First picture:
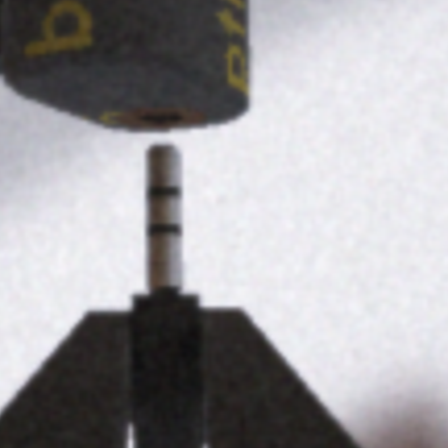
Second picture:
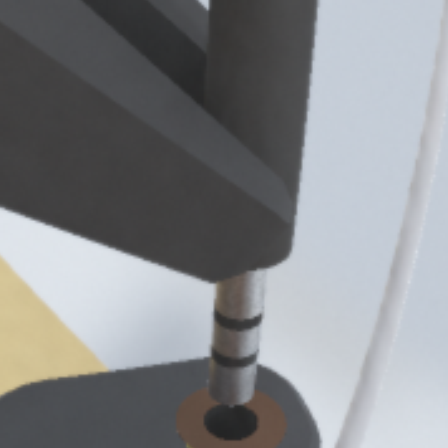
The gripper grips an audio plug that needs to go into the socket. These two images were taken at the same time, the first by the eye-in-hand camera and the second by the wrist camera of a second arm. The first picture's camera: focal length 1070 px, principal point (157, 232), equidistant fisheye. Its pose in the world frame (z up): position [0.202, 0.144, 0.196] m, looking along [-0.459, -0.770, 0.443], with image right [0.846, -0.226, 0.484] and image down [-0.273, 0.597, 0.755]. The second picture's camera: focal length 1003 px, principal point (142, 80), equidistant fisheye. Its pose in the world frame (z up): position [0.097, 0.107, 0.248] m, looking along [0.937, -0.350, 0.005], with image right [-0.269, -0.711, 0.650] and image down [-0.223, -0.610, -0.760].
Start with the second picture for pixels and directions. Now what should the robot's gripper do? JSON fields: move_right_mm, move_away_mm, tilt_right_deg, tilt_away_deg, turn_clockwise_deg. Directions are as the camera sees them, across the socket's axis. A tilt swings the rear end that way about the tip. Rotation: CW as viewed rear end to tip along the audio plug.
{"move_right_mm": 0.3, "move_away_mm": -0.1, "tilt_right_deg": 0, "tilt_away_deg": 0, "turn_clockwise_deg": 0}
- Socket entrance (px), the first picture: (161, 117)
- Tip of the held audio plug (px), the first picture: (162, 145)
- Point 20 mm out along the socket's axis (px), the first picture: (164, 329)
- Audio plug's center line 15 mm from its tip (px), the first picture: (165, 304)
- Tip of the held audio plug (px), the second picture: (230, 394)
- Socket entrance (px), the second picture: (231, 421)
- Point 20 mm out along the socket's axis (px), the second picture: (251, 202)
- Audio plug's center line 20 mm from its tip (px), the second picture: (251, 165)
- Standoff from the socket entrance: 2.7 mm
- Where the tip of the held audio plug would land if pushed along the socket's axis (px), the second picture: (227, 420)
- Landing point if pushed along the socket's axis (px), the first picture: (162, 117)
